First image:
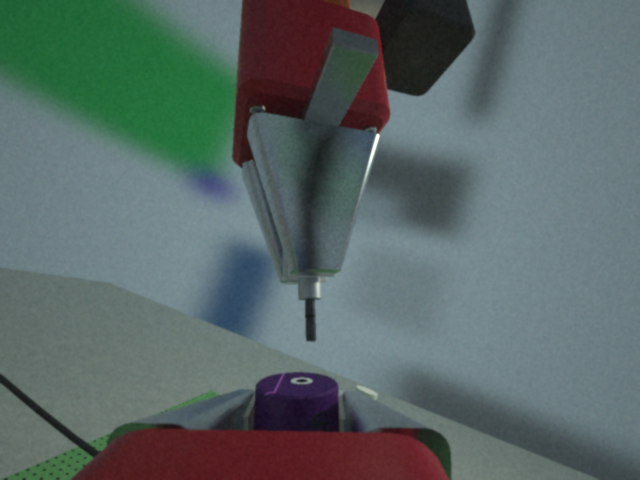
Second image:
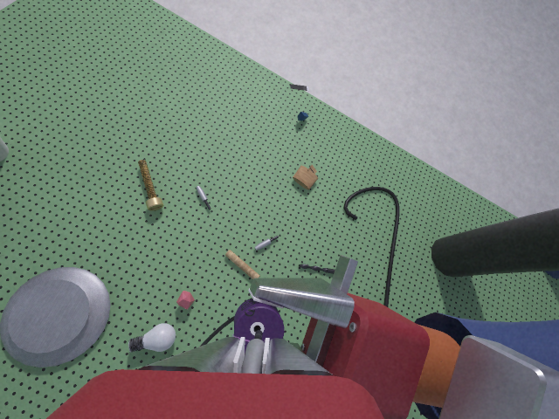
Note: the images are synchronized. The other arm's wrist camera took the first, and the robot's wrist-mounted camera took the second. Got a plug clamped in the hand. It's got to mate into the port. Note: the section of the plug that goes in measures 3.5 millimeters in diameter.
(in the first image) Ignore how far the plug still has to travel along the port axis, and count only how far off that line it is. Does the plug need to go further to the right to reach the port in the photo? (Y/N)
N
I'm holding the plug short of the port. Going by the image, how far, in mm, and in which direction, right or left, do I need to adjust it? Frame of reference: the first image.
2.9 mm, left
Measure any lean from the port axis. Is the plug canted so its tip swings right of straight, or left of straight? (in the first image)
Right
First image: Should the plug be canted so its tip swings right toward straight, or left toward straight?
Left
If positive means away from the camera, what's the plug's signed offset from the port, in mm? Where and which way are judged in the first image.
+1.0 mm
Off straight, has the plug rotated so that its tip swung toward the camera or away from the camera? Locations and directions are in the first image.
Toward the camera
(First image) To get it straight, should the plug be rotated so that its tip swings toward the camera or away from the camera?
Away from the camera
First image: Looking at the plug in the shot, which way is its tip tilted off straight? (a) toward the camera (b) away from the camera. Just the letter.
a
